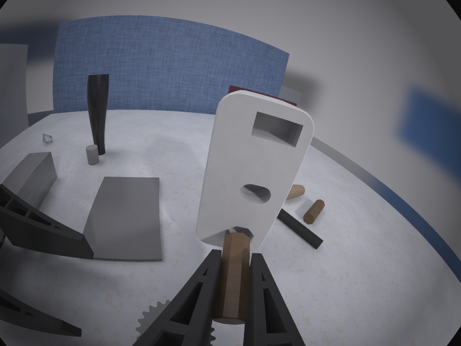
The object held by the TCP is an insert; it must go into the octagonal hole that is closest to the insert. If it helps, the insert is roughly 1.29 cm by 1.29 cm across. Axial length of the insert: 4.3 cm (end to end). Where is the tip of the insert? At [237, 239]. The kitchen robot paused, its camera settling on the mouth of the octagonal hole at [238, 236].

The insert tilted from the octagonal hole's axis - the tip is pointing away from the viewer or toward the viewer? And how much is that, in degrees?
Toward, 1 degree
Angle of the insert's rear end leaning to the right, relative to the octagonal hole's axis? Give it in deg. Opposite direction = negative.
1
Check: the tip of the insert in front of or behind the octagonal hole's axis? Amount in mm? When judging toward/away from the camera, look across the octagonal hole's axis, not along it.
In front, 1 mm
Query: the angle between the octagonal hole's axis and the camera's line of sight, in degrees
49 degrees
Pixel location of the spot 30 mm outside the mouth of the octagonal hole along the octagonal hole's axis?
[233, 287]
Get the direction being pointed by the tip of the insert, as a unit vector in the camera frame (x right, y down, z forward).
[0.10, -0.49, 0.87]
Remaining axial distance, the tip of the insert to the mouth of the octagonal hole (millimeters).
3 mm
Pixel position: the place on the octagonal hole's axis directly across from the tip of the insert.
[238, 241]
